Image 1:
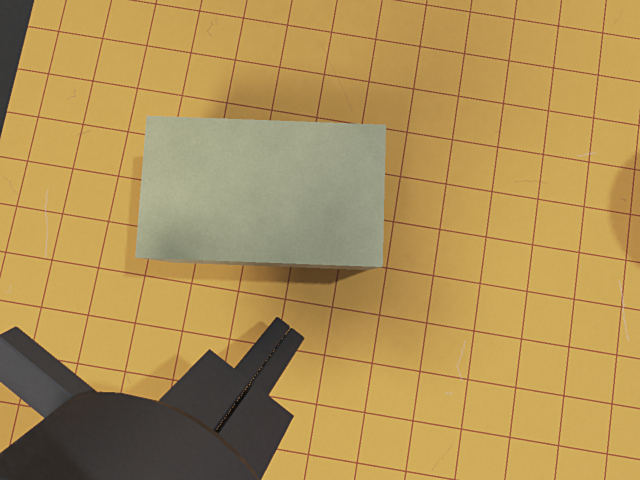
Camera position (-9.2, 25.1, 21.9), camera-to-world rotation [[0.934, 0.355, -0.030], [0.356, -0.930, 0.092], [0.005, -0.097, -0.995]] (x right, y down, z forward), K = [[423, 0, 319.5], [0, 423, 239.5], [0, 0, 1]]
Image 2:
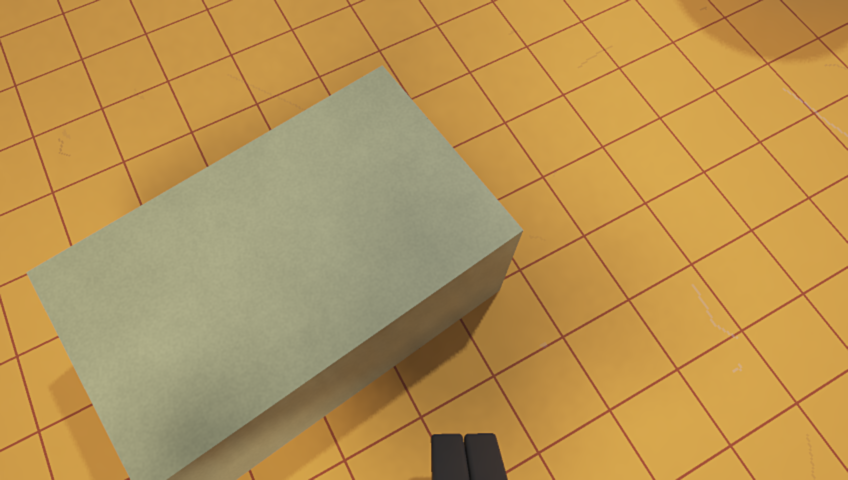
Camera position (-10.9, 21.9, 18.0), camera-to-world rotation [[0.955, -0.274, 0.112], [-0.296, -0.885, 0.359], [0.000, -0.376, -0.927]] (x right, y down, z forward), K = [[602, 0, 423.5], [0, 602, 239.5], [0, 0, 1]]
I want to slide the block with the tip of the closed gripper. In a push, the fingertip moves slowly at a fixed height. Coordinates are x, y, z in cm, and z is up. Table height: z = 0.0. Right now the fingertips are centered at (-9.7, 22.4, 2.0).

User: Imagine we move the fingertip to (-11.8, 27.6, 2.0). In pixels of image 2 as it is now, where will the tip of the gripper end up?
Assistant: (330, 282)

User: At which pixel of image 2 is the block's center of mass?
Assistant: (298, 282)

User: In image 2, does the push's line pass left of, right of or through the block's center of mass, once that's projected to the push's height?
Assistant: Right of it

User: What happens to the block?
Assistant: It slides, and turns counterclockwise by about 5° (seen from above).
